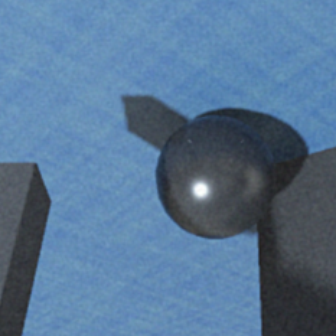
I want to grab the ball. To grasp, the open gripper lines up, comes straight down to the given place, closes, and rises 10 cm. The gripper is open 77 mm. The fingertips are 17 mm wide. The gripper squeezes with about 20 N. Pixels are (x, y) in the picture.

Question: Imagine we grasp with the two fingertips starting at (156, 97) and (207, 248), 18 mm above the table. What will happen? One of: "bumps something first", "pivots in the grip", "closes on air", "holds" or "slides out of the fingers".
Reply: holds
